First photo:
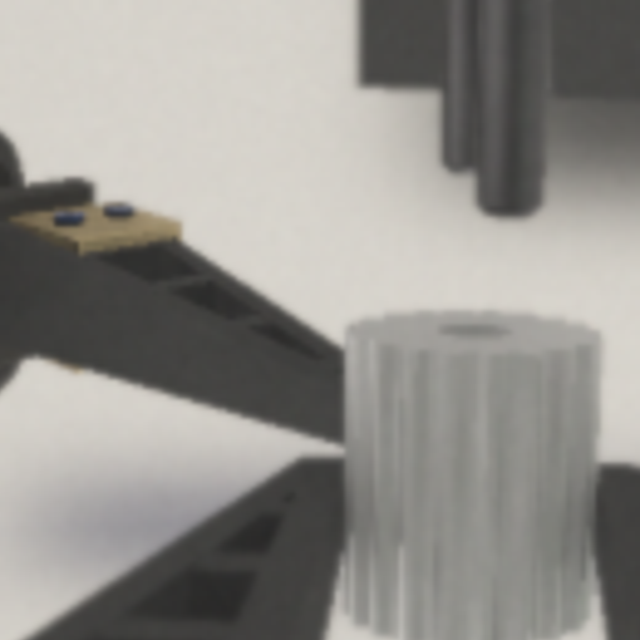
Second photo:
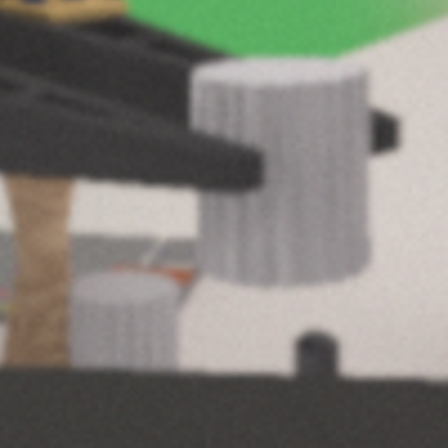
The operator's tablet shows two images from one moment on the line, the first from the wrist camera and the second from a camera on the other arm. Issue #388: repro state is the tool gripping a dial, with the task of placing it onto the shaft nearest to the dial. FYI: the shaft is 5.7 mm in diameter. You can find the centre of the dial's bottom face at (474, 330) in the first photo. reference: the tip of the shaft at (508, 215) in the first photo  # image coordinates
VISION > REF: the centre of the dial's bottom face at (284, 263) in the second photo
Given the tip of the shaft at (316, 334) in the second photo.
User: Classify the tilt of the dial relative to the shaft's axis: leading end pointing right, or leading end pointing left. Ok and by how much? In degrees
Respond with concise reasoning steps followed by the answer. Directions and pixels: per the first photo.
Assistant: Leading end at (474, 330)
20 mm back along its center line: (467, 569)
If it were straight, that would be at (467, 567)
The difference has a component of 0.1 px right
At about 12.09 px/mm, that's 0.1 / 12.09 = 0.0 mm
Its rear end leans asin(0.0 / 20) = 0° that way
Final answer: 0°
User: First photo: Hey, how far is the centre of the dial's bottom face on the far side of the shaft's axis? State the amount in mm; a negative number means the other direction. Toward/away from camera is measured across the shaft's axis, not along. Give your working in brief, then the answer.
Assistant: The first photo: leading end at (474, 330), shaft at (508, 215)
The second photo: leading end at (284, 263), shaft at (316, 334)
Let g be the gap along the axis, d the offset away from the first photo's camera, and s the offset to the right in the first photo
s ≈ -2.5 mm
In the first photo it looks 9.3 mm out along the axis: 0.99 g - 0.13 d = 9.3
In the second photo it looks -3.8 mm across the axis (right is positive): 0.77 d + 0.64 s = -3.8
Solving: g = 9.0 mm, d = -2.9 mm
Final answer: -2.9
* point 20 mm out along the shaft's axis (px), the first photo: (501, 455)
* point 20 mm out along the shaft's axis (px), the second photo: (316, 174)
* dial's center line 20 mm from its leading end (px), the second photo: (280, 99)
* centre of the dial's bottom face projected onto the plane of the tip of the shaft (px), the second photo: (284, 334)
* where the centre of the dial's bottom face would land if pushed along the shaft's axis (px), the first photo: (476, 219)
